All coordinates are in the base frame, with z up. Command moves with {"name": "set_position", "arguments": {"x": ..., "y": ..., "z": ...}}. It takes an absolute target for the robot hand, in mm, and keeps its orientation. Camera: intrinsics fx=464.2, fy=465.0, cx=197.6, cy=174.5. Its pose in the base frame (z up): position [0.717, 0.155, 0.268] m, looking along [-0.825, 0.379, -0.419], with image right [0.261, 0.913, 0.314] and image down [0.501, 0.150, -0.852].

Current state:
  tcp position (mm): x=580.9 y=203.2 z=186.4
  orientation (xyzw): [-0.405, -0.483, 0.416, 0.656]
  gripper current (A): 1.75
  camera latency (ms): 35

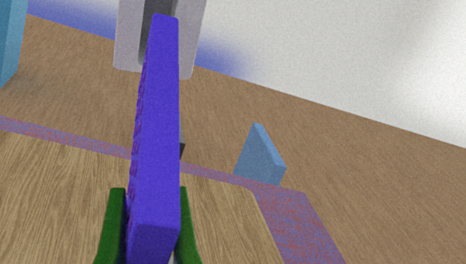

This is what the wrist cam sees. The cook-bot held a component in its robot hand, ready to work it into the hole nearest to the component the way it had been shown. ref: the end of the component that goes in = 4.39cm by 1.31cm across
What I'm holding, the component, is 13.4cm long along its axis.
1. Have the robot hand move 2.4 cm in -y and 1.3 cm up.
{"name": "set_position", "arguments": {"x": 580.9, "y": 179.2, "z": 199.4}}
